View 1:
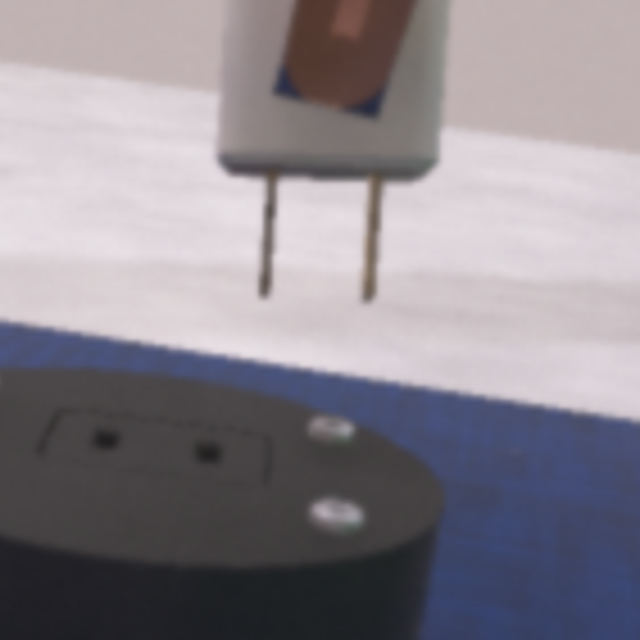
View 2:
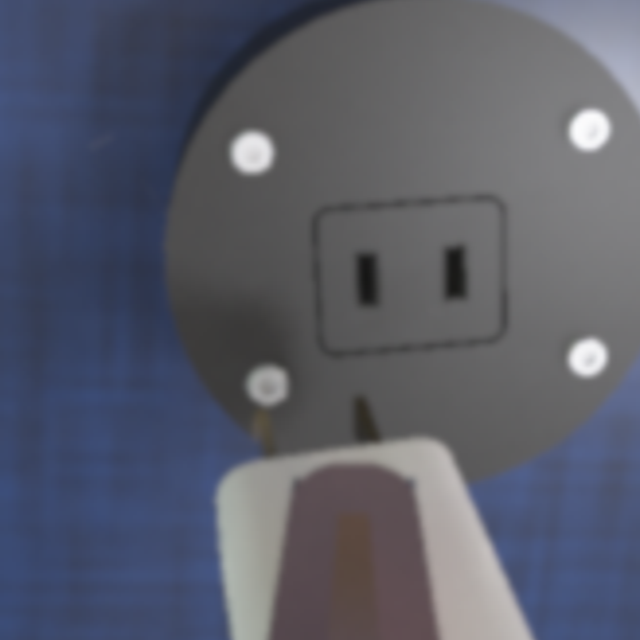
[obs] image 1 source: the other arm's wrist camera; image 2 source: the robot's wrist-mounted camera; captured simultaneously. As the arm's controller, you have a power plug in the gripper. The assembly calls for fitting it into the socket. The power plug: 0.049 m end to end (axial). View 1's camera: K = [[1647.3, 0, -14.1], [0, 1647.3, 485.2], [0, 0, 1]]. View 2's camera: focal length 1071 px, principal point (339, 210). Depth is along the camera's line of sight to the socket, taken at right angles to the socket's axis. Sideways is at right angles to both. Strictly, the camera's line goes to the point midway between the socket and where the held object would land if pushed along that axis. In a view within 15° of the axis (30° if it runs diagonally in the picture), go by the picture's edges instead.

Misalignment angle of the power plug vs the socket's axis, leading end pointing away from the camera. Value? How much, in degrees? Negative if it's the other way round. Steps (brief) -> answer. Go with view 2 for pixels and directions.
If it were straight, the power plug would be seen about 25° from end-on
It's seen about 40° from end-on
Its back end leans 40 - 25 = 15° away from the camera, so its leading end points toward the camera
=> -15

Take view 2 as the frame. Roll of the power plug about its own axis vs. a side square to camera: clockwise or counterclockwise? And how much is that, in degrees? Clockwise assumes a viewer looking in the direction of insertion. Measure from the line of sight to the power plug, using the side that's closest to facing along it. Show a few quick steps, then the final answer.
Across its leading end, its midline runs from (255, 427) to (364, 413)
Square to the camera, that would run from (256, 436) to (363, 404)
So it's rolled about 11° clockwise
=> Clockwise, 11°

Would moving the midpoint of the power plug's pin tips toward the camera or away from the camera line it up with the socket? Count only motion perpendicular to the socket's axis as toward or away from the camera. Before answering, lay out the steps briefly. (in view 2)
View 2: leading end at (310, 420), socket at (411, 276)
View 1: leading end at (315, 300), socket at (157, 445)
Let g be the gap along the axis, d the offset away from view 2's camera, and s the offset to the right in view 2
s ≈ -19.9 mm
In view 2 it looks 8.6 mm out along the axis: 0.34 g + 0.92 d + 0.18 s = 8.6
In view 1 it looks 20.5 mm out along the axis: 0.95 g + 0.29 d - 0.08 s = 20.5
Solving: g = 17.9 mm, d = 6.6 mm
=> Toward

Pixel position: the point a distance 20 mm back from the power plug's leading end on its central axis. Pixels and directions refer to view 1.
(326, 138)

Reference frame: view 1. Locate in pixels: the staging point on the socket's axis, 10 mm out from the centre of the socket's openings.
(167, 367)

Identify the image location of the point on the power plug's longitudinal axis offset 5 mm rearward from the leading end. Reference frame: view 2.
(317, 445)

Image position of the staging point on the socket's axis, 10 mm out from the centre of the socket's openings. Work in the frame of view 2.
(425, 298)

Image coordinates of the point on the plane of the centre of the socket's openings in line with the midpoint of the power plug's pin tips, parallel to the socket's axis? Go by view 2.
(299, 368)

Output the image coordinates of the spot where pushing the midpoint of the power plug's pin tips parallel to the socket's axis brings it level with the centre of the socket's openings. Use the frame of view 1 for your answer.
(294, 434)

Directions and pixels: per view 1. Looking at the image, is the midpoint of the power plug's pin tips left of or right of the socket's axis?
Right

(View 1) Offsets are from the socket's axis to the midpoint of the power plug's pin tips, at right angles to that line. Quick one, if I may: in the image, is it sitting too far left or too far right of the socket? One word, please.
right

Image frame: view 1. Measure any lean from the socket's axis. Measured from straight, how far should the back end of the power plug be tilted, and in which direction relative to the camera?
14°, toward the camera

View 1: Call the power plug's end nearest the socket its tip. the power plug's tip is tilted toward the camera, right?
yes
